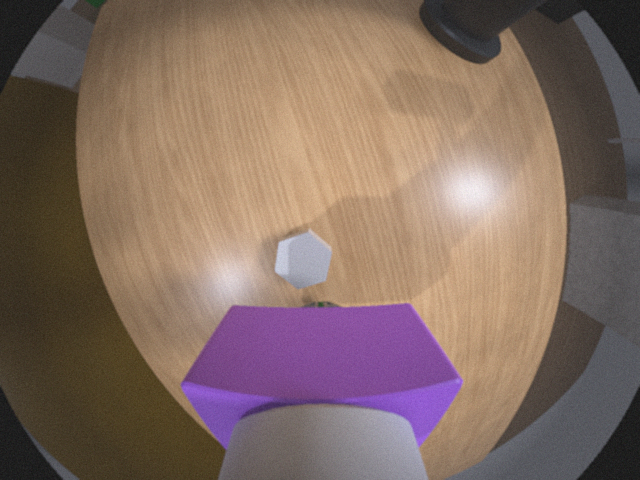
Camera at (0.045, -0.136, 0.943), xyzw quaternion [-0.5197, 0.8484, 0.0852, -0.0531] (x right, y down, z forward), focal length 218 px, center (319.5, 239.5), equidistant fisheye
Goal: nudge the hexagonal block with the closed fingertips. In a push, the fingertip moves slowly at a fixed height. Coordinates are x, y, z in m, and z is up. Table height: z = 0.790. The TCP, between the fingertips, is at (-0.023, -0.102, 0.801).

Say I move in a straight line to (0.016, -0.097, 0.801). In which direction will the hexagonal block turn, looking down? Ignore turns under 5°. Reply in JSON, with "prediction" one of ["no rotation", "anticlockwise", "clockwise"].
{"prediction": "clockwise"}

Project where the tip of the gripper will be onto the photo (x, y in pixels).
(287, 260)

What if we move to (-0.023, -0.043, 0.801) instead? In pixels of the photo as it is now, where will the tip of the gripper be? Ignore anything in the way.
(254, 330)

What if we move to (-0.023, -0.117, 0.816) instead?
(340, 305)
